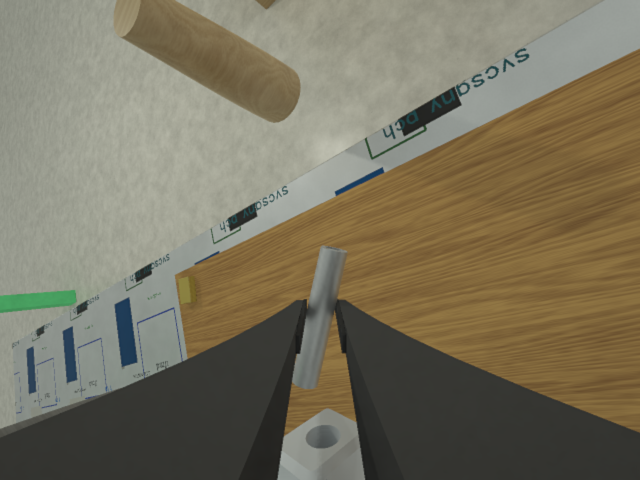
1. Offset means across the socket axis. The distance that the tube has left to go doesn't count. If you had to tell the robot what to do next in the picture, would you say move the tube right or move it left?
I'd say move it right.
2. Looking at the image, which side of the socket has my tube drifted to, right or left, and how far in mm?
Left, 4 mm
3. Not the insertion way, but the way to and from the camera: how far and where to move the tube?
15 mm closer to the camera
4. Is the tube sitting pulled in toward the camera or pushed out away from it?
Pushed out away from the camera, 15 mm.
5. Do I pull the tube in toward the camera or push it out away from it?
Pull it in toward the camera, 15 mm.
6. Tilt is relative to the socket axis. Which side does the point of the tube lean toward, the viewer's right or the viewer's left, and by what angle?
The viewer's left, 17.5°
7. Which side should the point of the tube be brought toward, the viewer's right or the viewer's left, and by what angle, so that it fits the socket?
The viewer's right, 17.5°
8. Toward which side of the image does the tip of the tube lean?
Left
